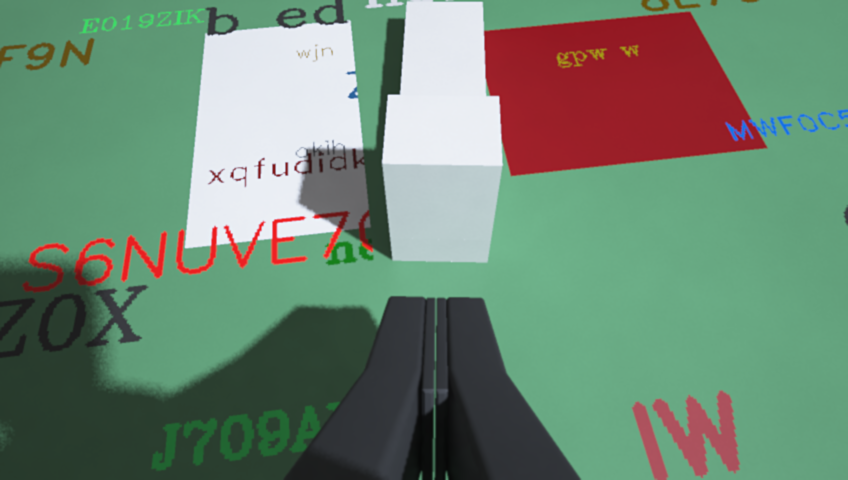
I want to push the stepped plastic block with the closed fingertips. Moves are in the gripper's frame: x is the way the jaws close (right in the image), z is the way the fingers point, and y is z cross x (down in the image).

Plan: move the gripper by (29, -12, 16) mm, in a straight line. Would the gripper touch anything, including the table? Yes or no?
No

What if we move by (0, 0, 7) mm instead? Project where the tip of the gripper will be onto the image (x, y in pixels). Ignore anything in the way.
(435, 327)

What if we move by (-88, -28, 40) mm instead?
(119, 171)

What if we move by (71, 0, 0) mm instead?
(755, 347)

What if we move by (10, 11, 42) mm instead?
(468, 303)

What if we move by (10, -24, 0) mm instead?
(484, 243)

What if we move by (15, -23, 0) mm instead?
(507, 247)
